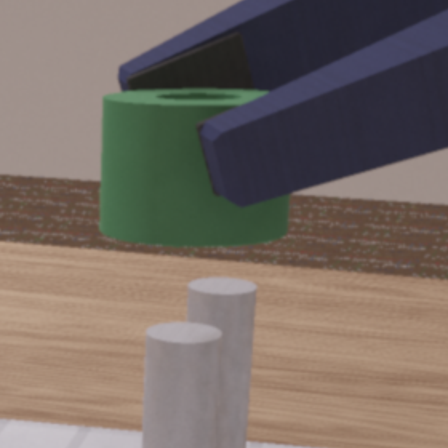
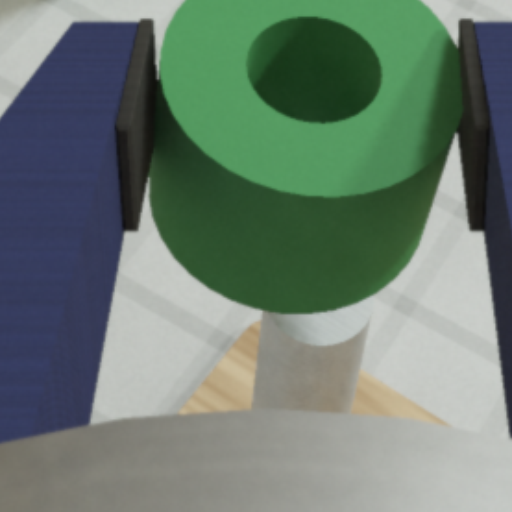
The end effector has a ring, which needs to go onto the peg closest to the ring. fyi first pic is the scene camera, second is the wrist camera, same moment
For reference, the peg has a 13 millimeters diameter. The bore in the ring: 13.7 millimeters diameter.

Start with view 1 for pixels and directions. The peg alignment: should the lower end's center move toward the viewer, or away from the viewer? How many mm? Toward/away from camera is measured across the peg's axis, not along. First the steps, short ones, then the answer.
View 1: lower end at (192, 231), peg at (184, 332)
View 2: lower end at (288, 192), peg at (319, 296)
Let g be the gap along the axis, d the offset away from view 1's camera, and s the offset to the right in view 1
s ≈ 0.6 mm
In view 1 it looks 16.7 mm out along the axis: 0.96 g + 0.27 d = 16.7
In view 2 it looks -5.1 mm across the axis (right is positive): 0.97 d - 0.24 s = -5.1
Solving: g = 18.8 mm, d = -5.1 mm
Final answer: Away, 5.1 mm

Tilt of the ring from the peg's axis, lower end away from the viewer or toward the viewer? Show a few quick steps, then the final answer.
Lower end at (192, 231)
20 mm back along its center line: (198, 107)
If it were straight, that would be at (198, 108)
The difference has a component of 0.8 px away from the viewer
At about 0.86 px/mm, that's 0.8 / 0.86 = 0.9 mm
Its top leans asin(0.9 / 20) = 3° that way, so its lower end points toward the viewer
Final answer: Toward

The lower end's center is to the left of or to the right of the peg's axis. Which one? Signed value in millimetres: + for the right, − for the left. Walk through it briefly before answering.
Lower end at (192, 231), peg at (184, 332)
Gap along the axis ≈ 18.8 mm
Pushed straight on, it lands at (187, 340)
Its miss has a component of 3.7 px to the right
Scale that way ≈ 5.91 px/mm
Offset = 3.7 / 5.91 = 0.6 mm
Final answer: +0.6
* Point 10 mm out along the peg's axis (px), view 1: (186, 275)
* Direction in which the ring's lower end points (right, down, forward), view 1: [0.01, 0.95, 0.32]
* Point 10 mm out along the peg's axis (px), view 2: (326, 249)
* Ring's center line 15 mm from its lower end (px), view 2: (306, 109)
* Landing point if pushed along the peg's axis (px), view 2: (277, 284)
